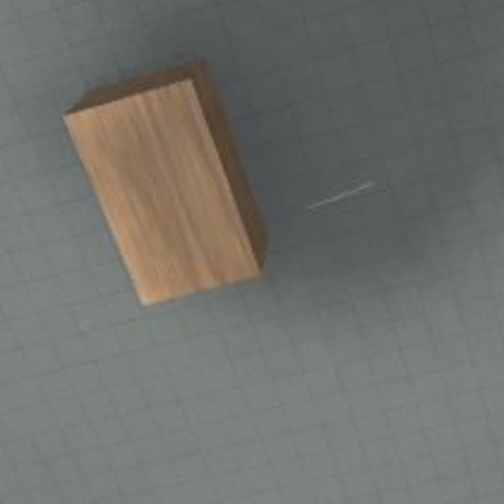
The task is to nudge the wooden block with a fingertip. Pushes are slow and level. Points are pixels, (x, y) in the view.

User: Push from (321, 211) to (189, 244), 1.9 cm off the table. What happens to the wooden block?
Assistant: It slides, and turns clockwise by about 35° (seen from above).
